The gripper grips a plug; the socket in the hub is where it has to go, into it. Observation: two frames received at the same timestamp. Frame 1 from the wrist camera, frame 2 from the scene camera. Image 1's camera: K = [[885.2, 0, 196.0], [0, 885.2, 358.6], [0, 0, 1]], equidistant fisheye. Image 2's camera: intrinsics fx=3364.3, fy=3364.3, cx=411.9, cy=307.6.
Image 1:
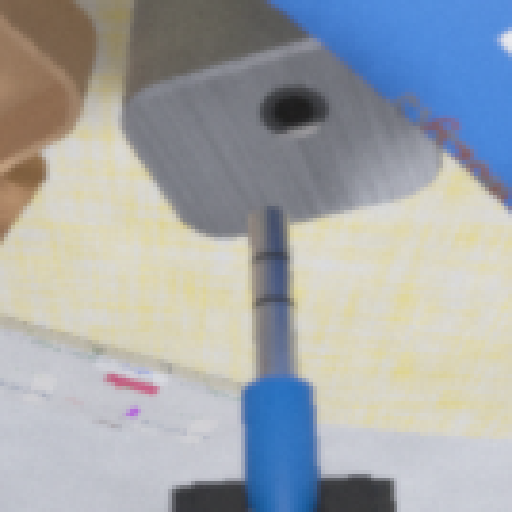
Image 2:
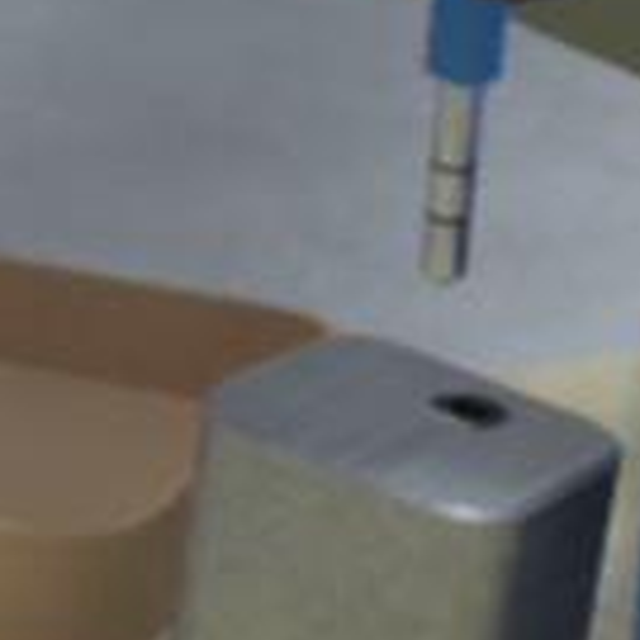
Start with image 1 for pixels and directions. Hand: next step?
Tilt the plug's rear end 5 degrees to the near side, pivoting on its tip. Move the plug 5.1 mm right and 4.1 mm to the near side. Then push it straight in.
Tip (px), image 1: (268, 214)
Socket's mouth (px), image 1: (293, 111)
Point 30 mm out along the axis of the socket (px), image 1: (305, 254)
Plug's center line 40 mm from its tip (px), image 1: (281, 459)
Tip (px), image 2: (442, 276)
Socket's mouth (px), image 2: (469, 410)
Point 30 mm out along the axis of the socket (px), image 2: (502, 207)
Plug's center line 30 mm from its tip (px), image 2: (463, 70)
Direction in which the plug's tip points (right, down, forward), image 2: [-0.09, 0.90, 0.43]
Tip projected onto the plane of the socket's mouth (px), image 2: (422, 400)
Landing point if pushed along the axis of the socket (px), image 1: (264, 131)
